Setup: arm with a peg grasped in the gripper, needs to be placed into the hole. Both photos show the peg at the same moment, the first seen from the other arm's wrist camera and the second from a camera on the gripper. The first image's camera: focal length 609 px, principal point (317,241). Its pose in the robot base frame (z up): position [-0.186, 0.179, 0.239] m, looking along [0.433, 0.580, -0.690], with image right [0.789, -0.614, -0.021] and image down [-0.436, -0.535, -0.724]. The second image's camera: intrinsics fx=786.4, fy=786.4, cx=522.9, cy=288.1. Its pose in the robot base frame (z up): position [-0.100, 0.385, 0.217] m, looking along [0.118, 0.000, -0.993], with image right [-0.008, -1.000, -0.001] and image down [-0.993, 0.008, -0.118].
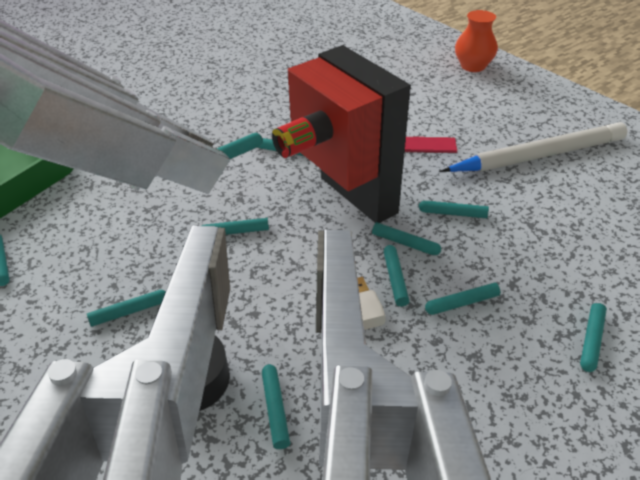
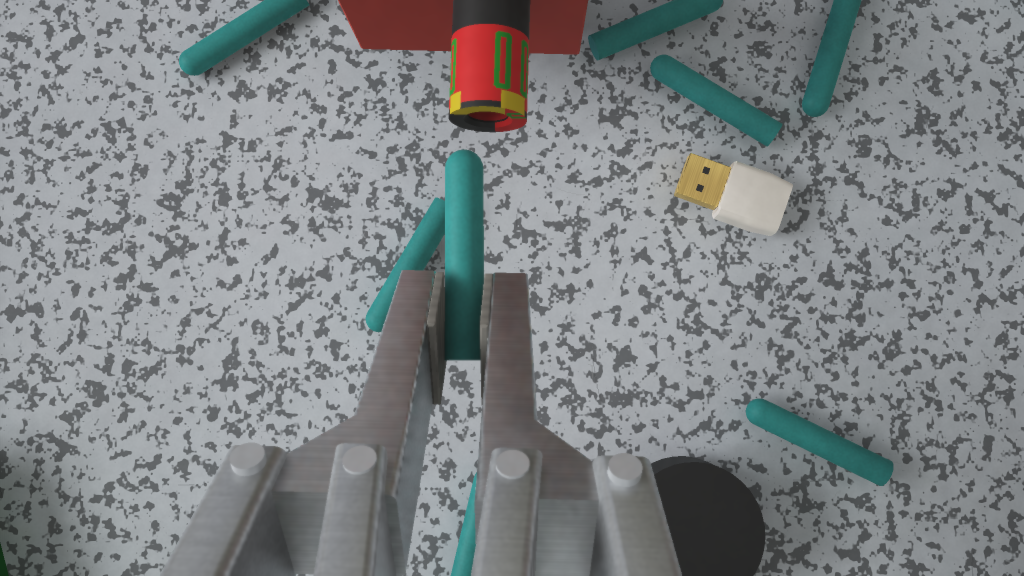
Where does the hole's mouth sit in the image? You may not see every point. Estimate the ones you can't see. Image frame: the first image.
(280,143)
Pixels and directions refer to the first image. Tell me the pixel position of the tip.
(261,137)
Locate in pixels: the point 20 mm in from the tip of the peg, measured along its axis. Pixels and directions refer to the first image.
(226,152)
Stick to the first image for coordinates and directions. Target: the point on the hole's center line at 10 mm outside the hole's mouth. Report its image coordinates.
(263,150)
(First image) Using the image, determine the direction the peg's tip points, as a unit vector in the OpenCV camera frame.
[0.79, -0.43, 0.44]
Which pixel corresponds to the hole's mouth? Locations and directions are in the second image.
(487,119)
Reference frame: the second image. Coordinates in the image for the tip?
(464,150)
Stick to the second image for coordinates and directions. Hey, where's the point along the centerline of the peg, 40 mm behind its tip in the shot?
(464,359)
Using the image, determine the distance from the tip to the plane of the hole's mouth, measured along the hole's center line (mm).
7.8 mm
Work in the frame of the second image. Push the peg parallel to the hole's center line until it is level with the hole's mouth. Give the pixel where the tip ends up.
(465,111)
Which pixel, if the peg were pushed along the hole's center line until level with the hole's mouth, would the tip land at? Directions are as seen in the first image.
(274,132)
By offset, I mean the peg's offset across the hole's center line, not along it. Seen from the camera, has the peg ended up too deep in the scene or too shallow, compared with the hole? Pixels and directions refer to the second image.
Too shallow
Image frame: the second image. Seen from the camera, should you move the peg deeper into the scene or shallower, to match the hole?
Deeper
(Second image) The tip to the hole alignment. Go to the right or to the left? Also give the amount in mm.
Right, 4.4 mm
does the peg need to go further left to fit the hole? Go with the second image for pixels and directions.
no
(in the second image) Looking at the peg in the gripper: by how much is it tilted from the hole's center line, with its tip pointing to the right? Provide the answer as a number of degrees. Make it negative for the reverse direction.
-2
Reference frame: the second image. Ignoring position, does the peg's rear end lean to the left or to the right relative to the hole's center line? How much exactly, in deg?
Right, 2°
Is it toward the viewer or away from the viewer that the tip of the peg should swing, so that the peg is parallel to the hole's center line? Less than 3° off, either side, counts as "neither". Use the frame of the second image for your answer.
neither
